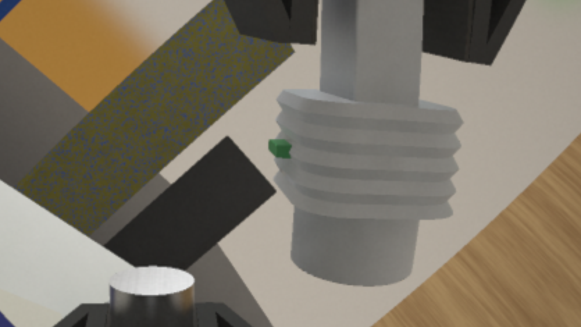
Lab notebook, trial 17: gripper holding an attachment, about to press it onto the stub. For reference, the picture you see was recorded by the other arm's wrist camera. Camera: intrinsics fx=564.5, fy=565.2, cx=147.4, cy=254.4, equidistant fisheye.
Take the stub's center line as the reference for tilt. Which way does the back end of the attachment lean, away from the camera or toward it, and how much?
Toward the camera, 4 degrees.

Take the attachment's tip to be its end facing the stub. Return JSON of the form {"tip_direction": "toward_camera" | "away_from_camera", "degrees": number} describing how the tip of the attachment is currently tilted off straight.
{"tip_direction": "away_from_camera", "degrees": 4}

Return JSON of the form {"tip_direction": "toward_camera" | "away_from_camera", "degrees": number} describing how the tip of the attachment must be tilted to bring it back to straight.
{"tip_direction": "toward_camera", "degrees": 4}

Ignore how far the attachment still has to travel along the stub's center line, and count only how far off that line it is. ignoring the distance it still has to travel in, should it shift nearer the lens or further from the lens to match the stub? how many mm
nearer the lens, 7.5 mm

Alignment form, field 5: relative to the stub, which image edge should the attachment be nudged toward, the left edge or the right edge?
Left edge

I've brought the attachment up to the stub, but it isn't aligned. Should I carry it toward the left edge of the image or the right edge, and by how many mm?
The left edge, 28.0 mm

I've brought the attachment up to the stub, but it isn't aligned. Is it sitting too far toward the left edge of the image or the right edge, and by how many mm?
The right edge, 28.0 mm
